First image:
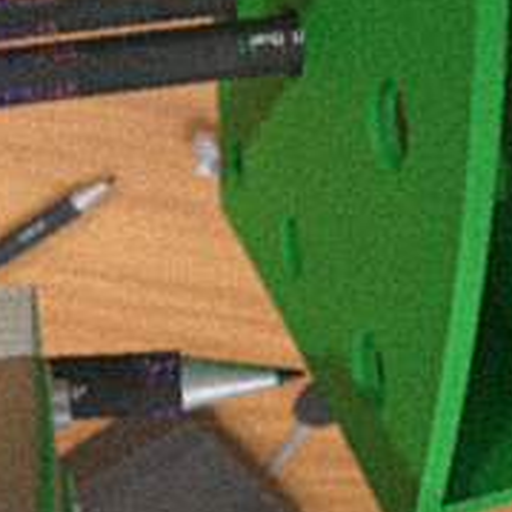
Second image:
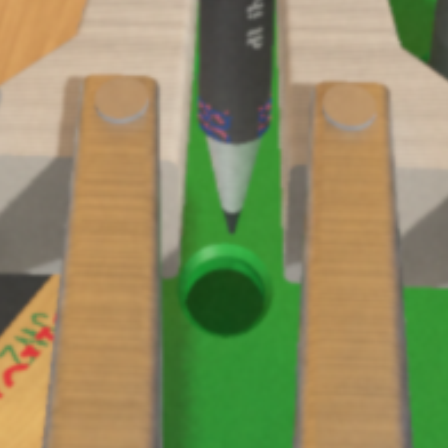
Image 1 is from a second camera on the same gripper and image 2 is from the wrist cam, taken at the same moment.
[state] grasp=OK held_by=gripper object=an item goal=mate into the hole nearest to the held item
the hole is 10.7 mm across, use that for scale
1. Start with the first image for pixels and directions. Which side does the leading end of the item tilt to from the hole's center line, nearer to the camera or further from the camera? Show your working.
If it were straight, the item would be seen about 74° from end-on
It's seen about 81° from end-on
Its tail end leans 81 - 74 = 7° further from the camera, so its leading end points nearer to the camera
So: nearer

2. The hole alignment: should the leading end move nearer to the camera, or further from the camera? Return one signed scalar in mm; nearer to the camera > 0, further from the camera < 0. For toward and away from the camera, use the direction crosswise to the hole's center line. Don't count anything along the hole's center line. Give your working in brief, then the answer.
The first image: leading end at (305, 373), hole at (368, 372)
The second image: leading end at (231, 231), hole at (225, 288)
Let g be the gap along the axis, d the offset away from the first image's camera, and s the offset downward in the first image
s ≈ -1.5 mm
In the first image it looks 8.7 mm out along the axis: 0.94 g + 0.34 d = 8.7
In the second image it looks 0.7 mm across the axis (right is positive): -0.63 d - 0.78 s = 0.7
Solving: g = 9.0 mm, d = 0.7 mm
So: 0.7

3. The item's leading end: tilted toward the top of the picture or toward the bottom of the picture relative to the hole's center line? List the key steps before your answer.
Leading end at (305, 373)
30 mm back along its center line: (91, 386)
If it were straight, that would be at (92, 406)
The difference has a component of 20.3 px toward the top of the picture
At about 7.19 px/mm, that's 20.3 / 7.19 = 2.8 mm
Its tail end leans asin(2.8 / 30) = 5° that way, so its leading end points toward the bottom of the picture
So: down
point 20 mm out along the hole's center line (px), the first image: (231, 397)
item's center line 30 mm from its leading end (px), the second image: (236, 31)
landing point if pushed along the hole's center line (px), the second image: (230, 278)
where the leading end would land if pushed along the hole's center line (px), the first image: (364, 362)

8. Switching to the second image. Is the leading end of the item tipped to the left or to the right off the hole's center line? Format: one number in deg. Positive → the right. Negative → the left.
0
